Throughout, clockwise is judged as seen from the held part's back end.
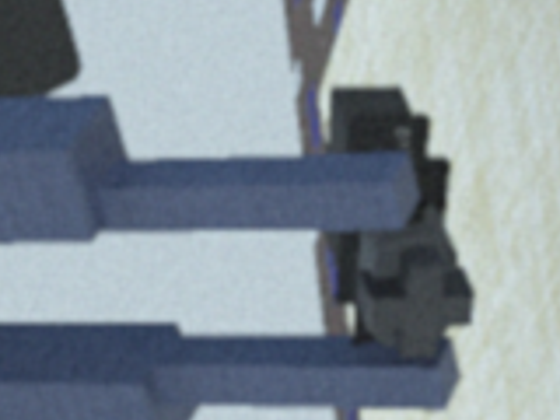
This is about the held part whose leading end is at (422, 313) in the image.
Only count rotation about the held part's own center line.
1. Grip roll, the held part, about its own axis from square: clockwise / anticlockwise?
Anticlockwise
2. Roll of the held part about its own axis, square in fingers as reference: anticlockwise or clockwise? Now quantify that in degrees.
Anticlockwise, 16.1°
